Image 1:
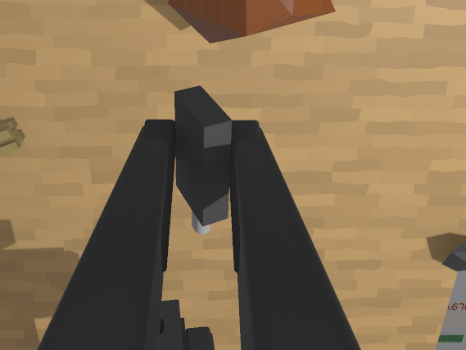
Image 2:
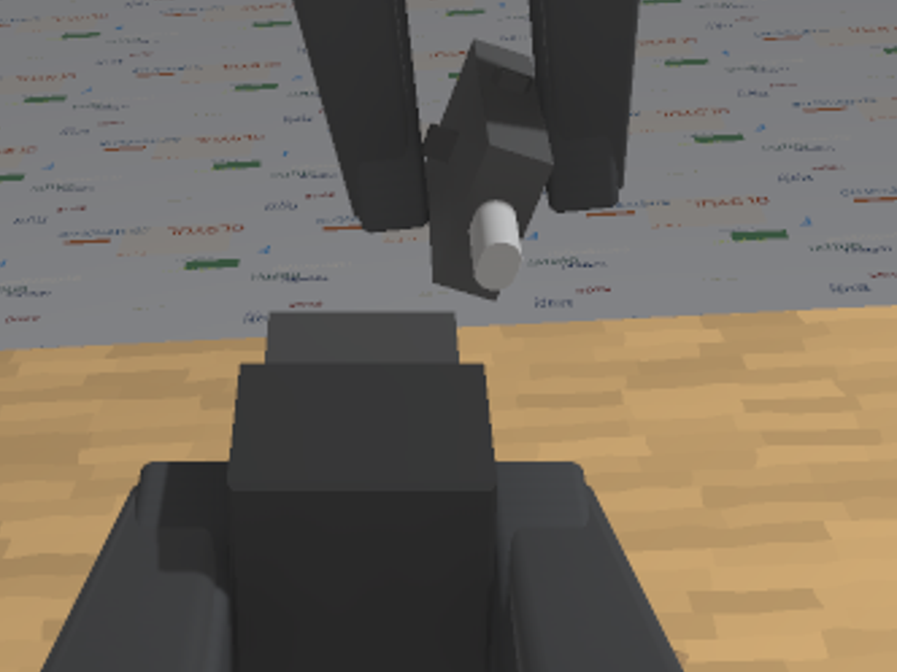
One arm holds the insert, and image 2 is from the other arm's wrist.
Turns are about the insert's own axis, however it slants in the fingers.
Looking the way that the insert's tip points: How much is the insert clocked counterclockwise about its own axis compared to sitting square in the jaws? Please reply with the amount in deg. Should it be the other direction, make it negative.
25.6

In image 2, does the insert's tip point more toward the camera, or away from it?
toward

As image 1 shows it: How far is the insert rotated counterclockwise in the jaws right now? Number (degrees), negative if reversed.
25.6

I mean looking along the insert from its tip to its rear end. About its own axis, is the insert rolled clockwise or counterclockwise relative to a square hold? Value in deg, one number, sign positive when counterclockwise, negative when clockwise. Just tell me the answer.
-25.6

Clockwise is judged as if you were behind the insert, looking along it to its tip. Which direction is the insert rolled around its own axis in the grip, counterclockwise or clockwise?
counterclockwise
